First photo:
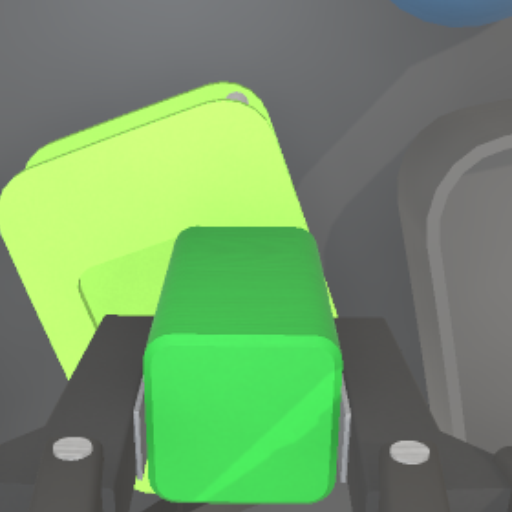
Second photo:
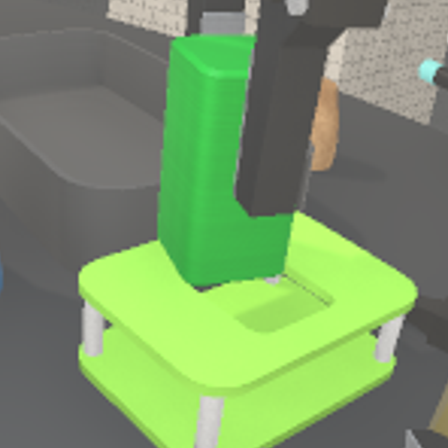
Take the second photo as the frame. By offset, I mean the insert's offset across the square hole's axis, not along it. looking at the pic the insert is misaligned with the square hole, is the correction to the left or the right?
to the right

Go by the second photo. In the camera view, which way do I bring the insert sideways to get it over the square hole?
To the right

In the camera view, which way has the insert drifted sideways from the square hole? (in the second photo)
To the left

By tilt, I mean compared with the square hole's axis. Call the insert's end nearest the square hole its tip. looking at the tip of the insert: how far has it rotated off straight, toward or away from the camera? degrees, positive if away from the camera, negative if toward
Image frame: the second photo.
+2°

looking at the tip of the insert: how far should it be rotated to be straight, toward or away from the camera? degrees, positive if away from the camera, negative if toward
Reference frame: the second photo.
-2°

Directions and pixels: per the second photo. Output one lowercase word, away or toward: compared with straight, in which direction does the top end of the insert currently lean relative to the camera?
toward

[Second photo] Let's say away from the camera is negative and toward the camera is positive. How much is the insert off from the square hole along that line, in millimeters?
-12 mm

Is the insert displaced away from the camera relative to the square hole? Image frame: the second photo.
Yes

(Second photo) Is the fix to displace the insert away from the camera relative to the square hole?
No

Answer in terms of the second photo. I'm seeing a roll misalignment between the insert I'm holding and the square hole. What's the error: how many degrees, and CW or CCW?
20° CW

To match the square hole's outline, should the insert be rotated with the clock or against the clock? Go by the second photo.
against

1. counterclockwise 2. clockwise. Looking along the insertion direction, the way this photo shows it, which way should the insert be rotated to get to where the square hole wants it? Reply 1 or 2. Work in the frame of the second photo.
1
